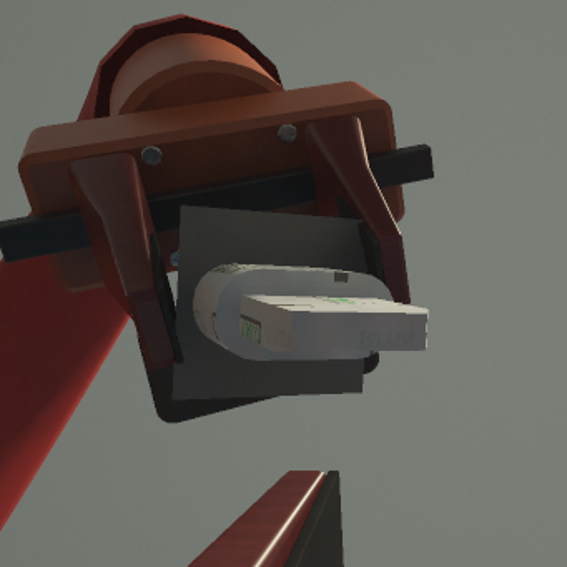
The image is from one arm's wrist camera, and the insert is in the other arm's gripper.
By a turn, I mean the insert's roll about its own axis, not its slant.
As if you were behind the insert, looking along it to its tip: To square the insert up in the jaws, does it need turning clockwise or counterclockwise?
clockwise
